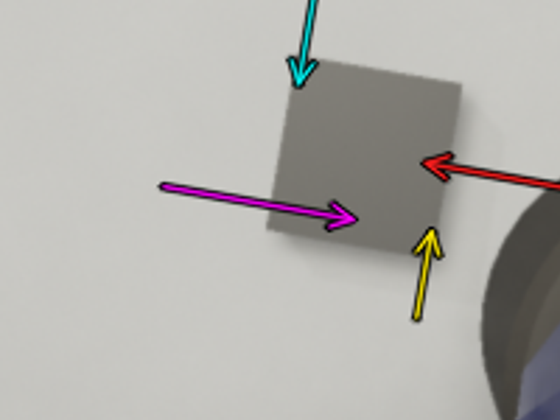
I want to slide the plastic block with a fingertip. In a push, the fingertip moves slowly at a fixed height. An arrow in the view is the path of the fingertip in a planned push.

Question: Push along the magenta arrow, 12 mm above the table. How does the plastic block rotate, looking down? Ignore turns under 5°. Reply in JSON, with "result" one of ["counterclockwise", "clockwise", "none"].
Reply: {"result": "counterclockwise"}
